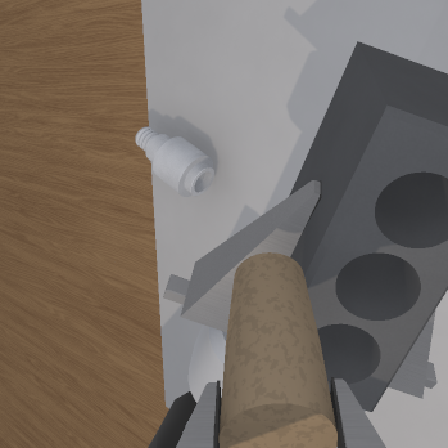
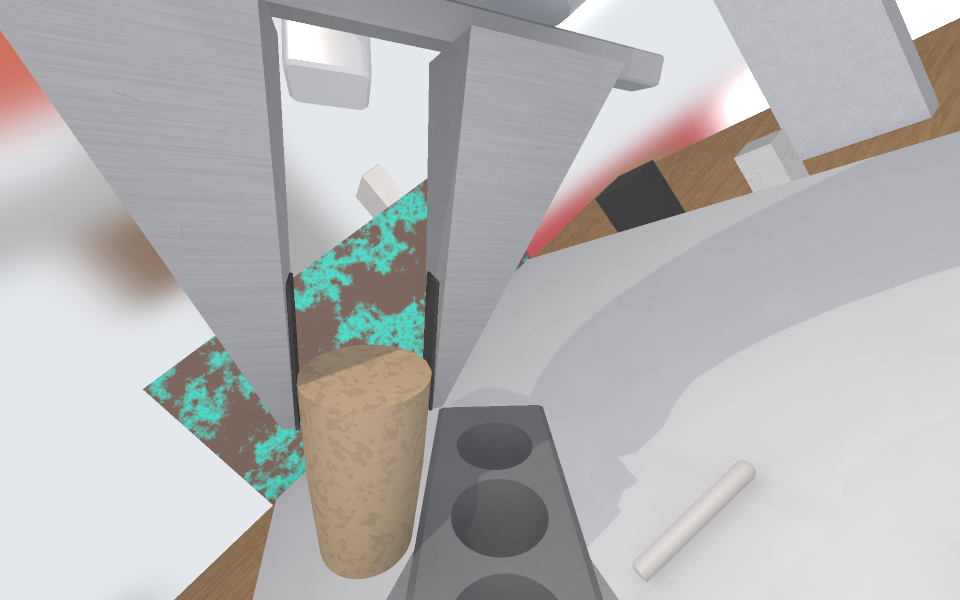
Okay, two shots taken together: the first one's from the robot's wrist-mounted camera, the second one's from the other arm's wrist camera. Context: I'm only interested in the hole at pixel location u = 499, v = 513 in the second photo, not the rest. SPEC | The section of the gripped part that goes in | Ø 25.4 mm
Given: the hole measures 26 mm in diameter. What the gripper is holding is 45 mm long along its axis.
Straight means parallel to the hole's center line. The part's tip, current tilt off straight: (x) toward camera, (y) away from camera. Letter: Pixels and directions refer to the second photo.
y
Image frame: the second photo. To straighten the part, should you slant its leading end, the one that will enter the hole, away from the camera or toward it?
toward
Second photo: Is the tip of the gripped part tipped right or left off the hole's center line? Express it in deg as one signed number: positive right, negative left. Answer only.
-6
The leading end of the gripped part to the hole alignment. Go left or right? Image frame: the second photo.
right
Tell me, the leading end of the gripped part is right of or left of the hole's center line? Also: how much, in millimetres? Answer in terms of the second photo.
left, 33.7 mm
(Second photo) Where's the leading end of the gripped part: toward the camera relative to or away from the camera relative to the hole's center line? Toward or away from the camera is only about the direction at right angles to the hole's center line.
toward
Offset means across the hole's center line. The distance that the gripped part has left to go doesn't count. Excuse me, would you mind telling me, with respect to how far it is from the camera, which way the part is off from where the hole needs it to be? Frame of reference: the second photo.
Too near the camera
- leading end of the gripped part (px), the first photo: (269, 279)
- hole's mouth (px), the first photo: (377, 287)
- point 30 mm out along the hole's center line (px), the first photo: (398, 377)
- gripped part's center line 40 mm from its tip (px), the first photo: (276, 418)
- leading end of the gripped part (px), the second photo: (367, 534)
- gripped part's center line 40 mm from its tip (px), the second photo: (367, 392)
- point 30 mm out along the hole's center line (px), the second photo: (498, 413)
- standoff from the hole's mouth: 2.6 mm
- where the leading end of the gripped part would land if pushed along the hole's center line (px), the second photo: (368, 543)
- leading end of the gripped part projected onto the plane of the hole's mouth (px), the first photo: (269, 273)
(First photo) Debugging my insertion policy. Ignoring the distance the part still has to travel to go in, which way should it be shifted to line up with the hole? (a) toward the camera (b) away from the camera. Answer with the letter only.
b
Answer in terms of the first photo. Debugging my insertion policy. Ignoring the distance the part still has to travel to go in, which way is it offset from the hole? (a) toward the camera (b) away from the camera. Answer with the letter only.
a
